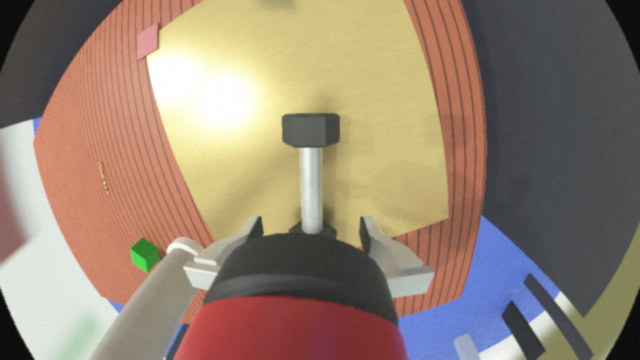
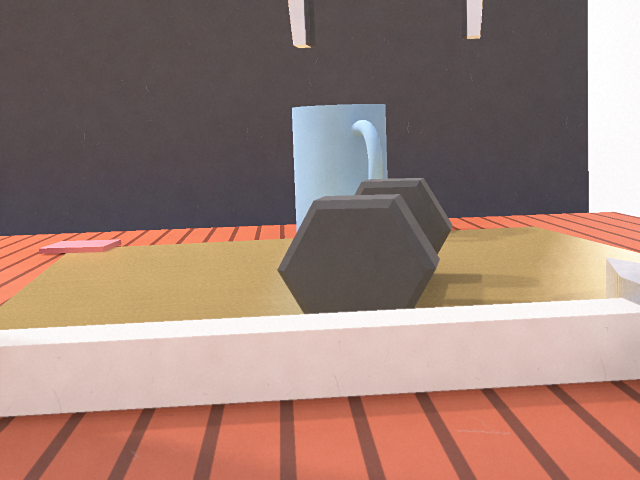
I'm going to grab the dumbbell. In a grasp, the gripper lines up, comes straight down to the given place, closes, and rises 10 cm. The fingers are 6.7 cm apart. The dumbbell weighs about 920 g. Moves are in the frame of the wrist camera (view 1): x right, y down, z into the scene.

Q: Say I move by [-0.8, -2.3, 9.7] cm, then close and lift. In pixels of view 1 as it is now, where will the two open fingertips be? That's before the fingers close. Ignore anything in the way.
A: [278, 187] and [336, 186]

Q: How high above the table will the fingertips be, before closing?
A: 1.6 cm

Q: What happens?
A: It's held firmly, and lifts cleanly.

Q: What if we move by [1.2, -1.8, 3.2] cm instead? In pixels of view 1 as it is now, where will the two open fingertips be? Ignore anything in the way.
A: [286, 195] and [366, 194]

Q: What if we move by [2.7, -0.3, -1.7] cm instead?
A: [298, 227] and [405, 224]
